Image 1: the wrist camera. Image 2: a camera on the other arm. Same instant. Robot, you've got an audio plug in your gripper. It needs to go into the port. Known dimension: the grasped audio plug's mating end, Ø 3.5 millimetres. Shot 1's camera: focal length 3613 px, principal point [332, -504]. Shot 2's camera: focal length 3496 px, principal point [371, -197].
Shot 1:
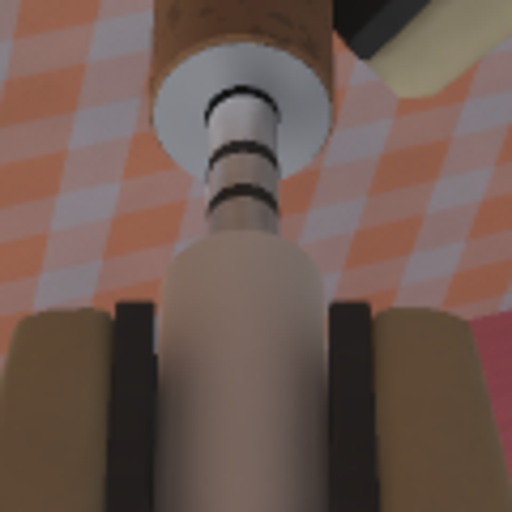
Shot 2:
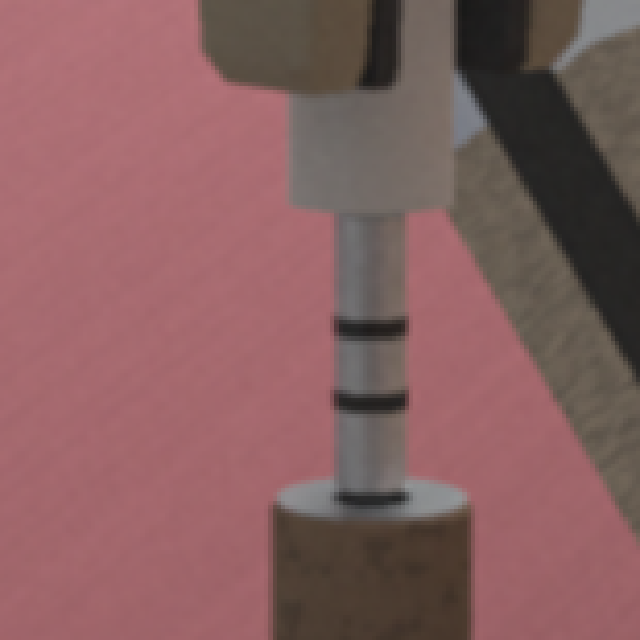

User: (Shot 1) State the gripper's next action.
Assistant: It's lined up and straight, so push it straight in.
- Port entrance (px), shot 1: [242, 115]
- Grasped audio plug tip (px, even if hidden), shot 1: [243, 117]
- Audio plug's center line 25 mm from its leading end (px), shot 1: [242, 455]
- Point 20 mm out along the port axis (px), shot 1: [240, 378]
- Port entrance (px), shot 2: [371, 498]
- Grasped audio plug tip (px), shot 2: [370, 495]
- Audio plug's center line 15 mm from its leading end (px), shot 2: [370, 181]
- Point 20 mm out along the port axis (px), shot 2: [371, 80]
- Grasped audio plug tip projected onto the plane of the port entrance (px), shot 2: [370, 498]
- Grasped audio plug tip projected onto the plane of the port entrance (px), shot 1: [243, 115]
